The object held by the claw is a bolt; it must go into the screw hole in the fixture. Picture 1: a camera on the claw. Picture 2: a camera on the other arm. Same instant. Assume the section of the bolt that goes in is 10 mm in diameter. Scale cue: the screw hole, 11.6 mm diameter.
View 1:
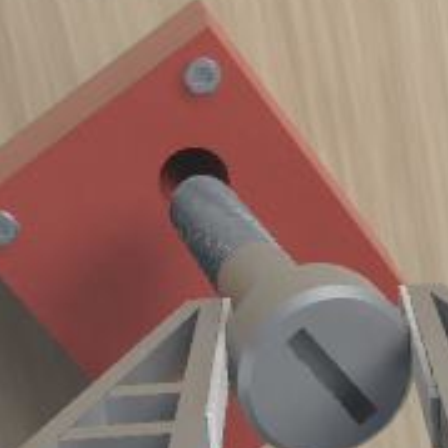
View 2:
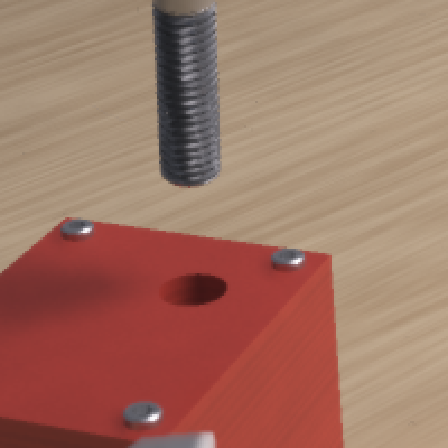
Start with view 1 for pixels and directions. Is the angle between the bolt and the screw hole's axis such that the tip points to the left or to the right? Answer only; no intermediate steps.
Left

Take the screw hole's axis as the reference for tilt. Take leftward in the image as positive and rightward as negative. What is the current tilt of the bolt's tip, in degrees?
10°

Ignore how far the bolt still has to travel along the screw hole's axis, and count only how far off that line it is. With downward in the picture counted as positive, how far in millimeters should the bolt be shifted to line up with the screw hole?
+1.7 mm

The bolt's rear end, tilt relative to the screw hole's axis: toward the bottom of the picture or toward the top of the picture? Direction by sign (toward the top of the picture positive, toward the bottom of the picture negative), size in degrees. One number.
-1

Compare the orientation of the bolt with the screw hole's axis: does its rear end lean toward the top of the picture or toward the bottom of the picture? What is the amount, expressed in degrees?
Down, 1°
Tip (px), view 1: (200, 206)
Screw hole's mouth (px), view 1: (194, 181)
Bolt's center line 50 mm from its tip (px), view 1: (300, 336)
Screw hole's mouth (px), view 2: (193, 289)
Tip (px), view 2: (190, 171)
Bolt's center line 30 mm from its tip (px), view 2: (184, 8)
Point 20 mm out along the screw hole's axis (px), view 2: (181, 180)
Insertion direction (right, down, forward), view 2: [0.04, 0.87, 0.49]
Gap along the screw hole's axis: 21.2 mm
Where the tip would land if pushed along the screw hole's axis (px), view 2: (202, 287)
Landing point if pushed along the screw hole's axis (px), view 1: (195, 171)
